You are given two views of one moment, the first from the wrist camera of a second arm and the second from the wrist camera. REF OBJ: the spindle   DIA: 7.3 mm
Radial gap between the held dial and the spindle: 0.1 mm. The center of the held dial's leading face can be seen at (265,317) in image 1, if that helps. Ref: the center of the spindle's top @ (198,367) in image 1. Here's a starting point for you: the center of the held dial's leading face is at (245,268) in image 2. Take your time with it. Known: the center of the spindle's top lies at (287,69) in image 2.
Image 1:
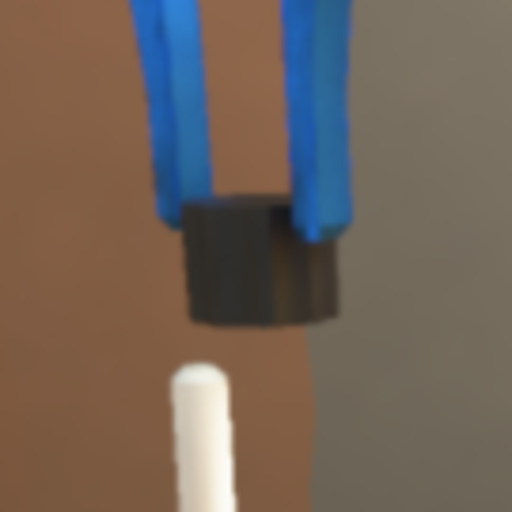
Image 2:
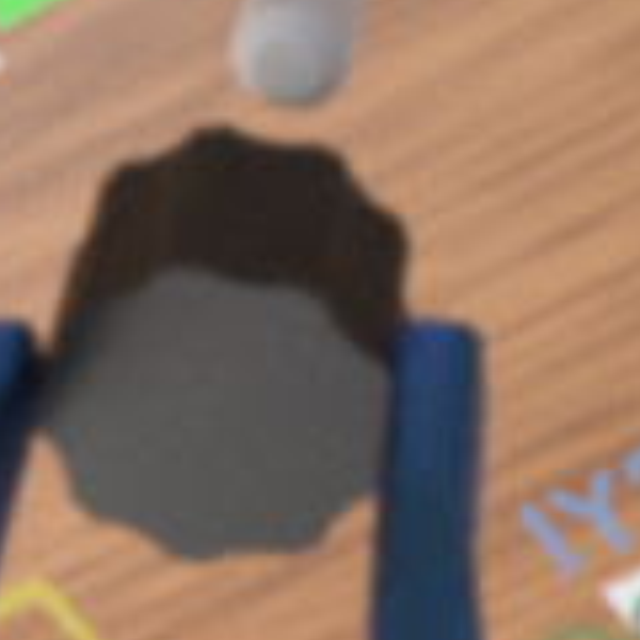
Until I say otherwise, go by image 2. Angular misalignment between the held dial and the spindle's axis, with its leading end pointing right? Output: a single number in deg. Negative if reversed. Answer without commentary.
-2
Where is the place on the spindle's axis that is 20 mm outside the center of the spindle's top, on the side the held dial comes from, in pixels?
(240,248)
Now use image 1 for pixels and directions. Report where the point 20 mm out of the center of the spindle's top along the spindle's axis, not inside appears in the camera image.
(189,217)
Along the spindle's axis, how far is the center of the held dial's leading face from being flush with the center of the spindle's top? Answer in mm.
5.6 mm
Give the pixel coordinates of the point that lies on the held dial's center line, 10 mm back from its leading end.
(260,244)
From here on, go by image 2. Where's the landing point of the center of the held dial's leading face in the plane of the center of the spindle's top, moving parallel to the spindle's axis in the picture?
(258,219)
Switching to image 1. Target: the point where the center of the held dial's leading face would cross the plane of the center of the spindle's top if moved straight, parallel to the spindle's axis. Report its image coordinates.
(266,358)
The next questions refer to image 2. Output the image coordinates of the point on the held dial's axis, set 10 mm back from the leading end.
(227,362)
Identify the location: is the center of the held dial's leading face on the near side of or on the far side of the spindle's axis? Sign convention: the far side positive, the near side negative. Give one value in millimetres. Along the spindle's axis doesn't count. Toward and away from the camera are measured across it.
11.0
